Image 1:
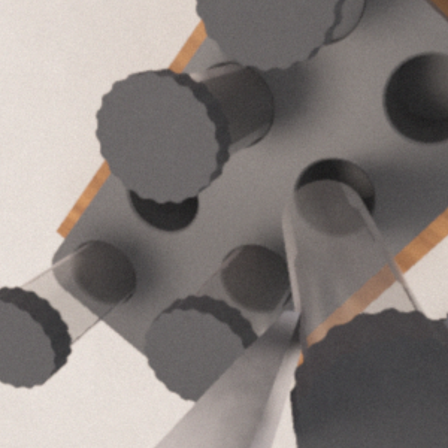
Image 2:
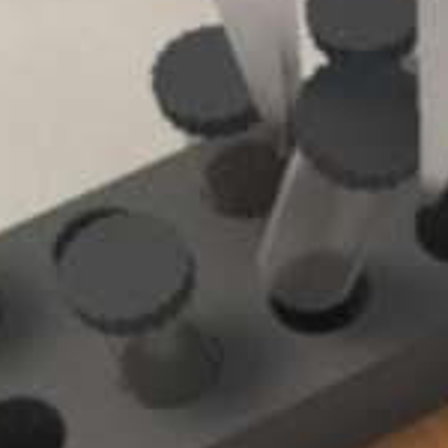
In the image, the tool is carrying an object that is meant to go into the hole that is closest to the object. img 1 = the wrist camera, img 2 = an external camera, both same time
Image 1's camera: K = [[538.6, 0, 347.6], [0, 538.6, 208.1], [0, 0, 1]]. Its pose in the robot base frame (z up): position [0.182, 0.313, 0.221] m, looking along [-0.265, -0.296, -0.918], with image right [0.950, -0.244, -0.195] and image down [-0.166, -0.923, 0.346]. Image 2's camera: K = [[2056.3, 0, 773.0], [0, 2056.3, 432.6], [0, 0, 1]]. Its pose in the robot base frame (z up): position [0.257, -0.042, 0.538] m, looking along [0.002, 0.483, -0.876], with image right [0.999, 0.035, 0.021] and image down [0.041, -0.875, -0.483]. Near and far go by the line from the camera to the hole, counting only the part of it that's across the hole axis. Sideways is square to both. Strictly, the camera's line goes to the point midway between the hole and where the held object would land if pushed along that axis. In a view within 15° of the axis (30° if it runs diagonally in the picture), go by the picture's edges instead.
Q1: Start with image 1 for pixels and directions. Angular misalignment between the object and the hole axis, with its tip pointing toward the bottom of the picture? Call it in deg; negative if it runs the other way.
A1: -1
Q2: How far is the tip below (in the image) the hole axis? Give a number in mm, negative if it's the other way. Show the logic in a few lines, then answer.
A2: Tip at (324, 218), hole at (334, 198)
Gap along the axis ≈ 14.3 mm
Pushed straight in, it lands at (334, 203)
Its miss has a component of 4.9 px toward the bottom of the picture
Scale that way ≈ 2.81 px/mm
Offset = 4.9 / 2.81 = 1.7 mm
So: 1.7
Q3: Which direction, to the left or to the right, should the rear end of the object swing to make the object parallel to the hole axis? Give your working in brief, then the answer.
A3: Tip at (324, 218)
50 mm back along its center line: (352, 302)
If it were straight, that would be at (271, 299)
The difference has a component of 77.7 px to the right
At about 4.3 px/mm, that's 77.7 / 4.3 = 18.1 mm
Its rear end leans asin(18.1 / 50) = 21° that way, so its tip points to the left
So: left
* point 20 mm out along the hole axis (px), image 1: (319, 220)
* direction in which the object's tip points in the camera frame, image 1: [-0.17, -0.36, 0.92]
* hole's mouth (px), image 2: (318, 291)
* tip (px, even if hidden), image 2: (306, 268)
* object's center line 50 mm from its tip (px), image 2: (339, 185)
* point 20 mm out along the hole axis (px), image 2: (305, 251)
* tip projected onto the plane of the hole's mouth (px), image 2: (315, 296)
